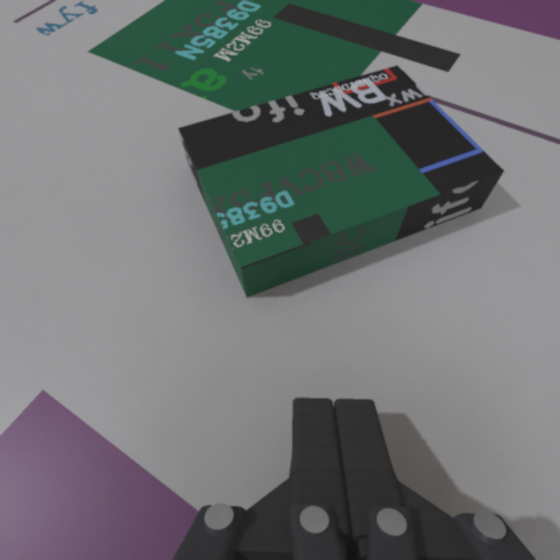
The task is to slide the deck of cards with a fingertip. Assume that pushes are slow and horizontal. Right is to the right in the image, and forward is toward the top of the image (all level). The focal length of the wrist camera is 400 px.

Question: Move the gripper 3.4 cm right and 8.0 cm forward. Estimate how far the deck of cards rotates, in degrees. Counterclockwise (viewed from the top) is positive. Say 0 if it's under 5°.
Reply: 25

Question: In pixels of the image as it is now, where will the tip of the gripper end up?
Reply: [416, 179]

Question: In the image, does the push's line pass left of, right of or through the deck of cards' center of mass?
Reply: Right of it

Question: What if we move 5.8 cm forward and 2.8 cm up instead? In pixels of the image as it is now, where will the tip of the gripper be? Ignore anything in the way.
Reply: [326, 163]

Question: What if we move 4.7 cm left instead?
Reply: [135, 425]

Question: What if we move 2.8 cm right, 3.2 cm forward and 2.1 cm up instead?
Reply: [451, 264]
